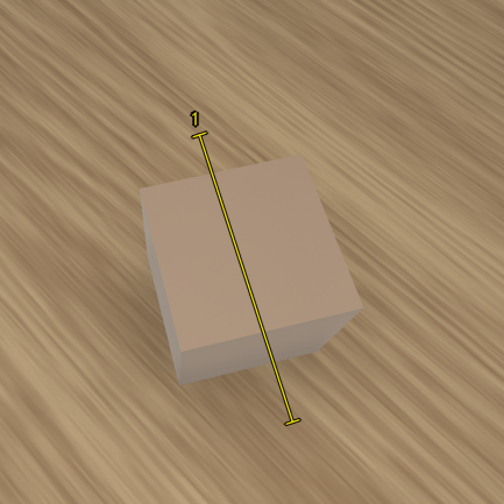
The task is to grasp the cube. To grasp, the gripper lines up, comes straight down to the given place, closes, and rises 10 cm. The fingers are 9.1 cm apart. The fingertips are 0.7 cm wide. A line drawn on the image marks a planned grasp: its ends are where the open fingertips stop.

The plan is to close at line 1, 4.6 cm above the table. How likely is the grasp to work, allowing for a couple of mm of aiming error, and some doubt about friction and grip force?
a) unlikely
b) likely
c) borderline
b
